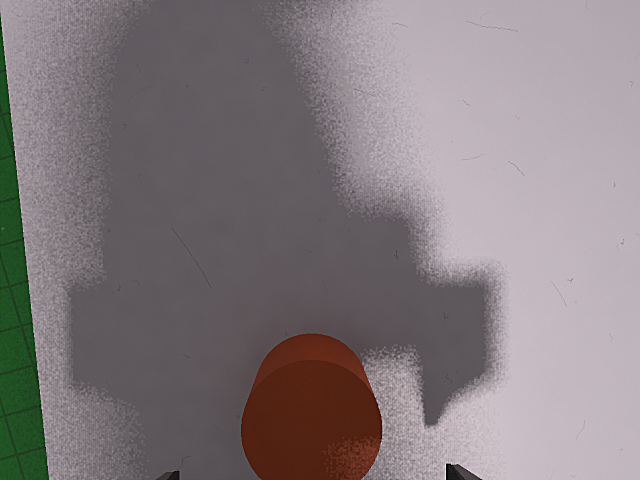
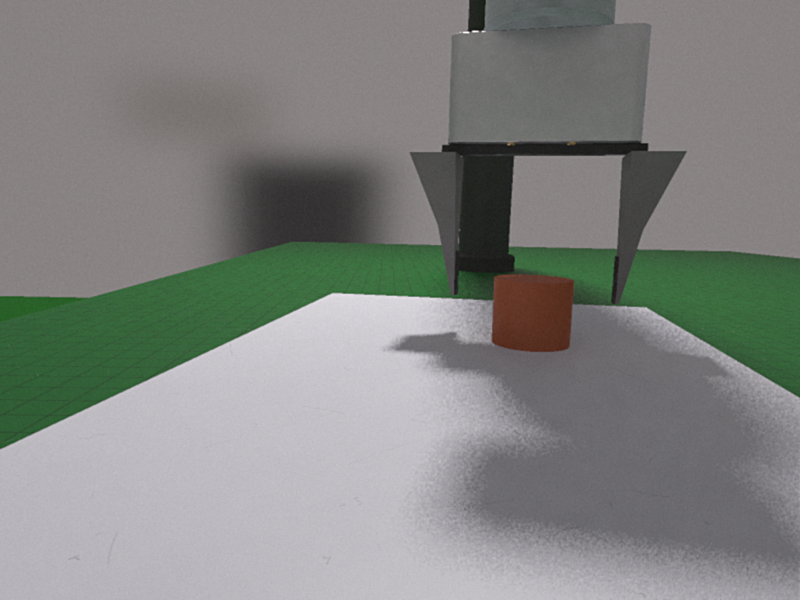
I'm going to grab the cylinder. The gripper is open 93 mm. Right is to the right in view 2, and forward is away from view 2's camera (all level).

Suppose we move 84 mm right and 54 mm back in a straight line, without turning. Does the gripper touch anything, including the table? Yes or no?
Yes
